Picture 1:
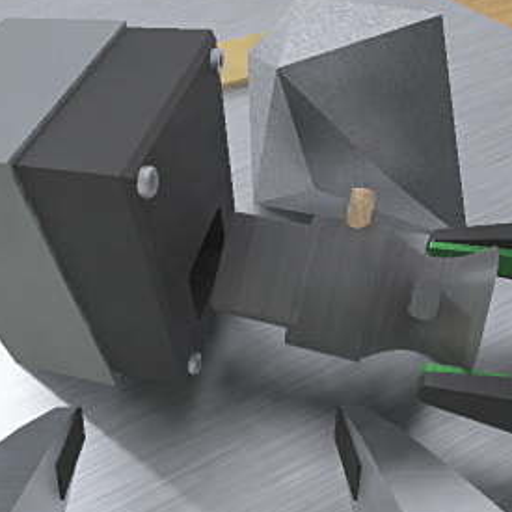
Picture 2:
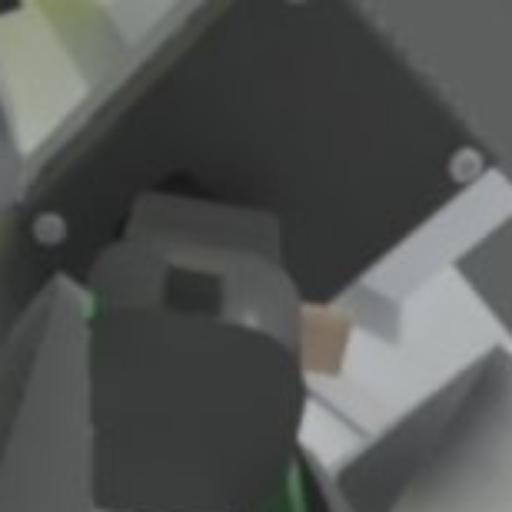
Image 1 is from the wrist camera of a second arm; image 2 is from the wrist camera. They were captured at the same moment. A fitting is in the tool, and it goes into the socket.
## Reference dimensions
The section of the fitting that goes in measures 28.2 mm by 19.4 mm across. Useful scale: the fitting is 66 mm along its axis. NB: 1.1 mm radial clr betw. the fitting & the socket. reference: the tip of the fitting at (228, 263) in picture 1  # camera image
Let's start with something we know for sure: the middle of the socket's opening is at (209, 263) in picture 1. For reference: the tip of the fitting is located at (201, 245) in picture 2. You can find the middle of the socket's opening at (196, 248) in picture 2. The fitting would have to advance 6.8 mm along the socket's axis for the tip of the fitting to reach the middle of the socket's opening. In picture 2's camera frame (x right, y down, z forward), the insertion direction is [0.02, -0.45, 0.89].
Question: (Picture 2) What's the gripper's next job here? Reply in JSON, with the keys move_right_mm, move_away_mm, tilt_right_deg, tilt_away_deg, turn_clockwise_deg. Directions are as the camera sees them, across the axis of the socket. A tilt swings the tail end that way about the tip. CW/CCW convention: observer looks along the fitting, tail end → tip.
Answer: {"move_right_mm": -1.1, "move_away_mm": 3.5, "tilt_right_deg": 4, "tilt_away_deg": 1, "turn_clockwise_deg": 36}
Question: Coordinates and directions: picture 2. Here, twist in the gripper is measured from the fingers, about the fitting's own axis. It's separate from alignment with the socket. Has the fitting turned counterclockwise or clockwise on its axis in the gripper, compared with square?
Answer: counterclockwise
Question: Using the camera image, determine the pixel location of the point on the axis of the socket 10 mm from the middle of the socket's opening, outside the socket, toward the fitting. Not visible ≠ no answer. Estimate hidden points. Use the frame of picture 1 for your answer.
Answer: (241, 268)
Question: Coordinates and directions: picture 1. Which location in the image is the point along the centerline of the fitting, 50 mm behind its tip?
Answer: (406, 302)
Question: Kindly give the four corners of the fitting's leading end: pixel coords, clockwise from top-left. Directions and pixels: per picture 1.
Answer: (231, 211), (245, 224), (225, 310), (209, 306)
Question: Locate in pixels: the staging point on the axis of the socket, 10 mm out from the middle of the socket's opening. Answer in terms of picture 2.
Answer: (196, 268)
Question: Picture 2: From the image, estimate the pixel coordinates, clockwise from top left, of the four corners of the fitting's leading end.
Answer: (140, 190), (277, 213), (259, 298), (128, 276)
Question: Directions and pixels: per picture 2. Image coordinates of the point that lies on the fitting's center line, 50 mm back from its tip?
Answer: (182, 367)
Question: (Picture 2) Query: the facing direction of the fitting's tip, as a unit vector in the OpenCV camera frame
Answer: [0.08, -0.44, 0.89]
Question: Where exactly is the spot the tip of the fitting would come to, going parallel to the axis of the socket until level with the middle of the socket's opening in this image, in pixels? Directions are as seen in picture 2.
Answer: (201, 232)
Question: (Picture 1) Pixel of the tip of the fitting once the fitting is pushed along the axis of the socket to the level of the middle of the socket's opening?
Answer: (206, 260)
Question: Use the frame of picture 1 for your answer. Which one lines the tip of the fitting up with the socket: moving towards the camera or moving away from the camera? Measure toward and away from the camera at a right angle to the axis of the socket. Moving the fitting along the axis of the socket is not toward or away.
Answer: away
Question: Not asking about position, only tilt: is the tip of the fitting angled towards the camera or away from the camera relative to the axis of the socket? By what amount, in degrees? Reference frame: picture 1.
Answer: 0°
